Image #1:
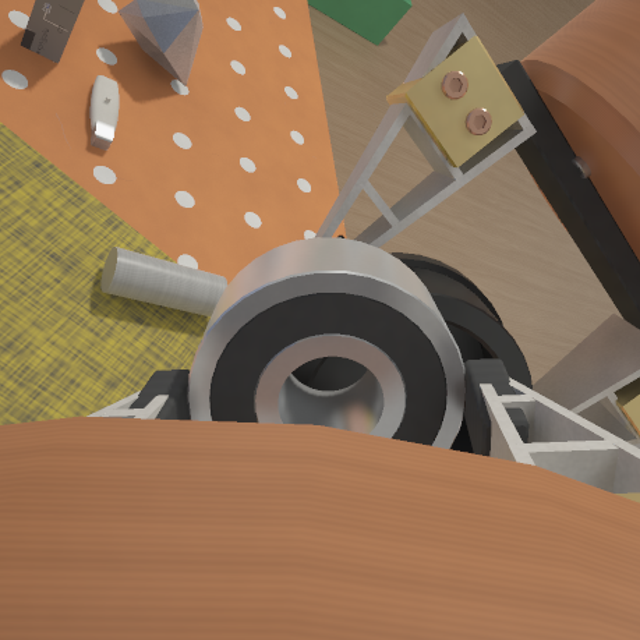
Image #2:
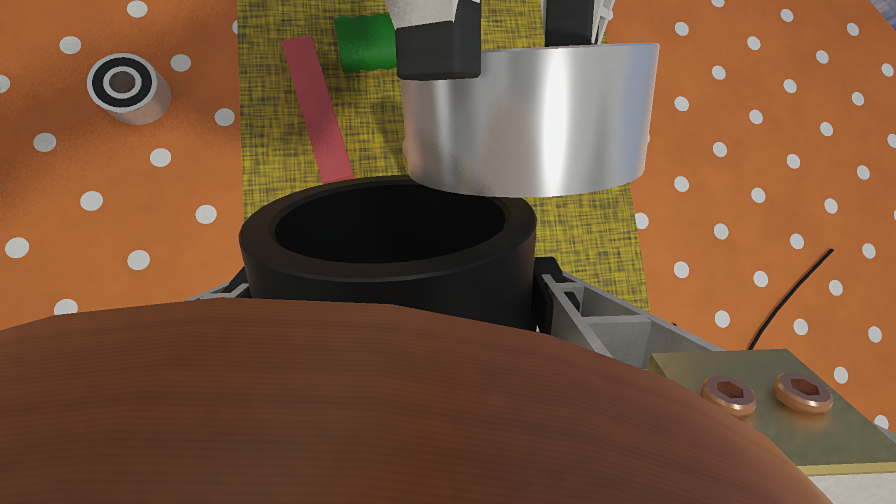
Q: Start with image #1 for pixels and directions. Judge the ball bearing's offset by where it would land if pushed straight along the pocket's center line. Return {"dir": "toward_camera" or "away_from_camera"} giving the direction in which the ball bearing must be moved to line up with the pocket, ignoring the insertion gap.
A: {"dir": "away_from_camera"}
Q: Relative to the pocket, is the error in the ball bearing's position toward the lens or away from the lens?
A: Toward the lens
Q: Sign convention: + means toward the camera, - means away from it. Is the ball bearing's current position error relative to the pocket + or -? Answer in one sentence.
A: The error is +.
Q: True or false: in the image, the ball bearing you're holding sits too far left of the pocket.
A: True
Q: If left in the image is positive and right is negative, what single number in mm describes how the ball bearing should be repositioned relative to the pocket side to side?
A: -13.0 mm
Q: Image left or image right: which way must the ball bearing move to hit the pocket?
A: Image right
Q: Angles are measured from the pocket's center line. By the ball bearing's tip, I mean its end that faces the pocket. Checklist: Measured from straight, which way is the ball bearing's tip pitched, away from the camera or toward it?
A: The tip is pitched 2° toward the camera.
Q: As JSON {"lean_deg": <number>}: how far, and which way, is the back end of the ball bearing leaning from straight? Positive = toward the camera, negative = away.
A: {"lean_deg": -2}
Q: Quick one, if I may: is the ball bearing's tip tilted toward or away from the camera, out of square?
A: Toward
